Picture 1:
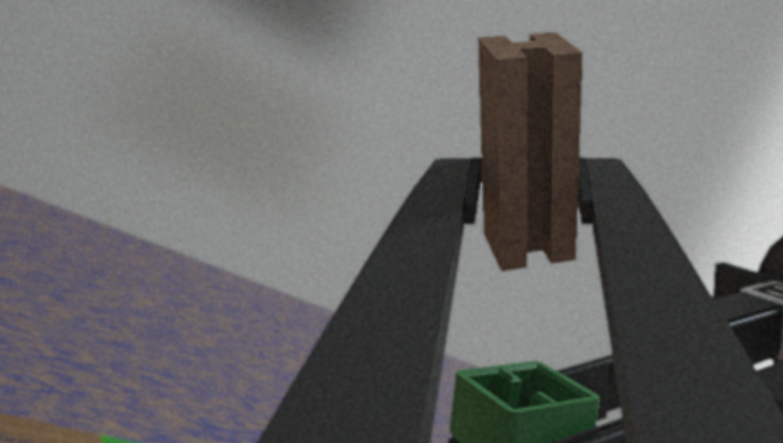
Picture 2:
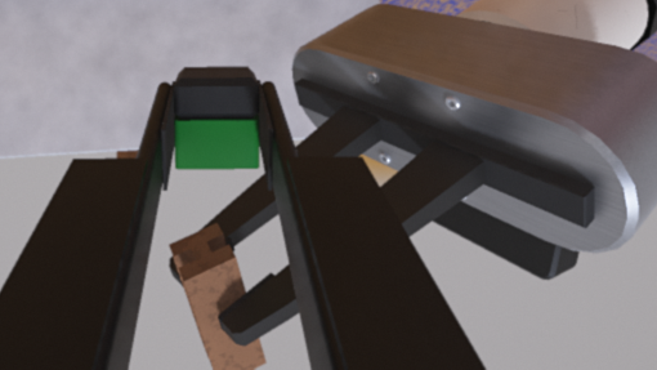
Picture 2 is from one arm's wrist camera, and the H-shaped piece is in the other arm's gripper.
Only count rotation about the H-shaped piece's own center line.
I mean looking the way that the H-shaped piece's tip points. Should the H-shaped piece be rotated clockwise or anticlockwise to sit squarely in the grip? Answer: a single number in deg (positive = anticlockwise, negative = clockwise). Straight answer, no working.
-15.9
